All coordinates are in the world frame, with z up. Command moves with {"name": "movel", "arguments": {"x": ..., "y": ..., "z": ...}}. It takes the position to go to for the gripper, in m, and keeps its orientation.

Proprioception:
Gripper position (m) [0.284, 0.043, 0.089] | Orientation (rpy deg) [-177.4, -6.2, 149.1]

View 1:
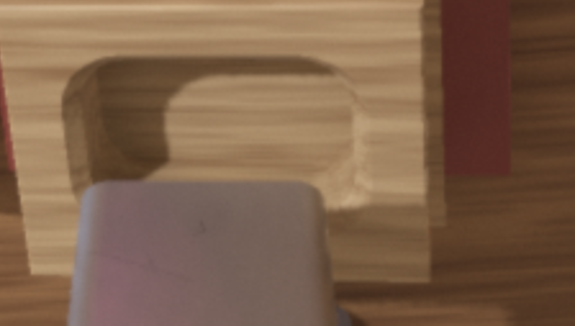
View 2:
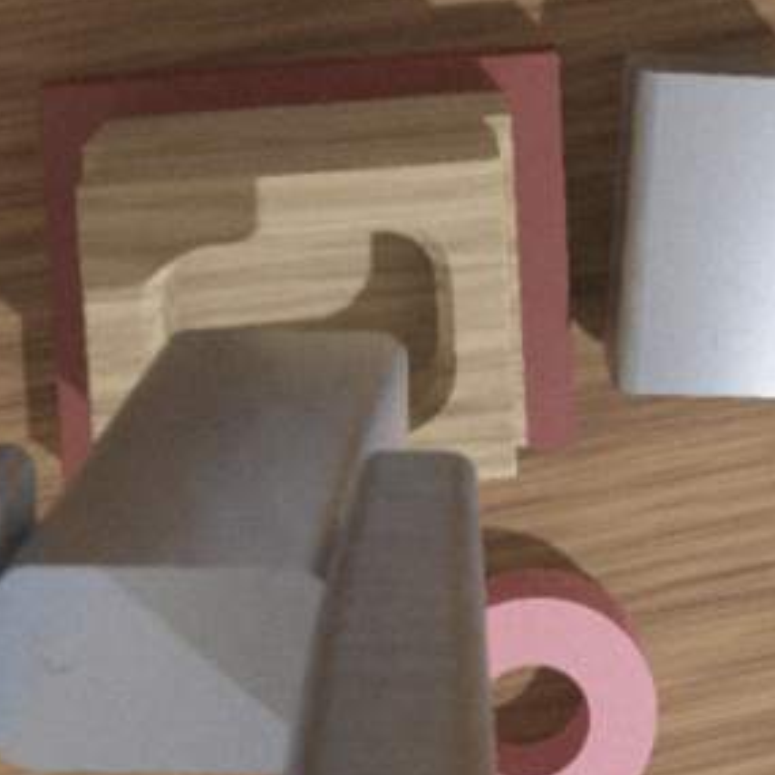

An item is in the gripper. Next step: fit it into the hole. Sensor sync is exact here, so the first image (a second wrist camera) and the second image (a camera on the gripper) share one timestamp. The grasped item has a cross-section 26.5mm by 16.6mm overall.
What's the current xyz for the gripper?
[0.284, 0.043, 0.089]
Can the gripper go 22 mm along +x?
{"name": "movel", "arguments": {"x": 0.306, "y": 0.043, "z": 0.089}}
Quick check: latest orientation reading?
[-177.4, -6.2, 149.1]
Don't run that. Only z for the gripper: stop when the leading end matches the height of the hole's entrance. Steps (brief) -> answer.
Now at [0.284, 0.043, 0.089]
Move by [0.000, 0.000, -0.018]
x: 0.284 + 0.000 = 0.284
y: 0.043 + 0.000 = 0.043
z: 0.089 - 0.018 = 0.071
Answer: {"name": "movel", "arguments": {"x": 0.284, "y": 0.043, "z": 0.071}}
